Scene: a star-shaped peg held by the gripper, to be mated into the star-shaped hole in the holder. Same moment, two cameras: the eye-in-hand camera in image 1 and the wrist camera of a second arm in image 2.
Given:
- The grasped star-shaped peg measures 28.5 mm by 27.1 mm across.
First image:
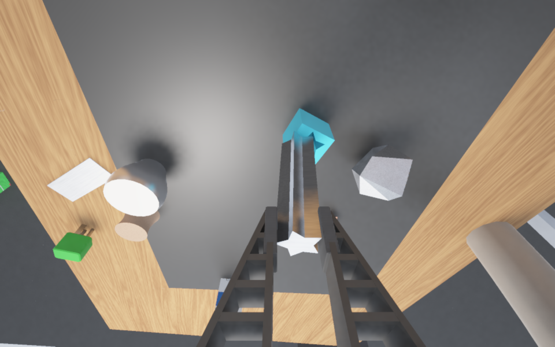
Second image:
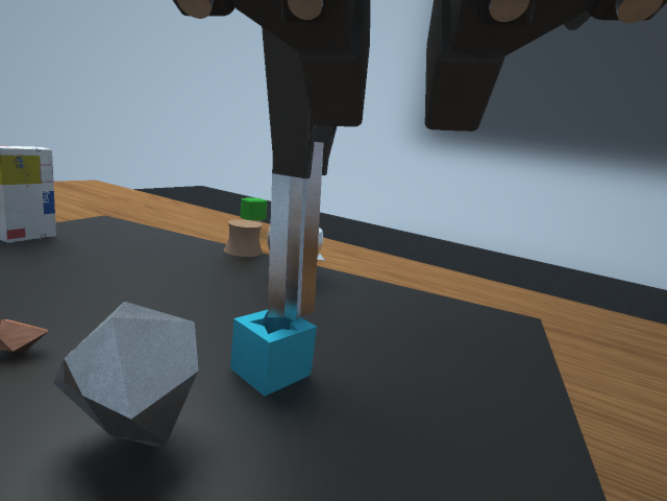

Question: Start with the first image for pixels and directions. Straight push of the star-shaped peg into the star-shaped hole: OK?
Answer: No. Swing the star-shaped peg's tail end 4.2 deg to the right and 4.2 deg nearer to the camera, pivoting on its tip. Turn it 28.5 deg clockwise, as seen from its tail end. Move the star-shaped peg 8.6 mm to the right and 6.2 mm further from the camera. Then push it straight in.
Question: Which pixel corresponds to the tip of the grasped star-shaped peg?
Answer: [298, 144]
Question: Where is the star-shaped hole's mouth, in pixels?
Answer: [308, 146]
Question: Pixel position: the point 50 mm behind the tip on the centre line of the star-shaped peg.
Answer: [298, 184]
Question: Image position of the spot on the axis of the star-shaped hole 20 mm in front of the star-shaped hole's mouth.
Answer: [310, 158]
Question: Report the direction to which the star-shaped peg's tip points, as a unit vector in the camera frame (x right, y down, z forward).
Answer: [0.06, -0.70, 0.72]
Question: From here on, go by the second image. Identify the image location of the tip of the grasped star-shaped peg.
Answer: [289, 312]
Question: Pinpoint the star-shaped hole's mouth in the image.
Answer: [275, 322]
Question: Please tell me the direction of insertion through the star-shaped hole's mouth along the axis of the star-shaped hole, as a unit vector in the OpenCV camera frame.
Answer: [-0.13, 0.96, 0.26]
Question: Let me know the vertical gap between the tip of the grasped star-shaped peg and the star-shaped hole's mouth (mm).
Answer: 3.4 mm
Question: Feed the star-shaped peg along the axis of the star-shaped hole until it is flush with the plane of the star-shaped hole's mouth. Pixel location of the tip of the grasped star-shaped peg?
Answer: [288, 317]
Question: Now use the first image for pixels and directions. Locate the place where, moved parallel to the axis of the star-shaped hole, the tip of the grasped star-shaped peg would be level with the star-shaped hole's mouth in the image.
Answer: [298, 142]
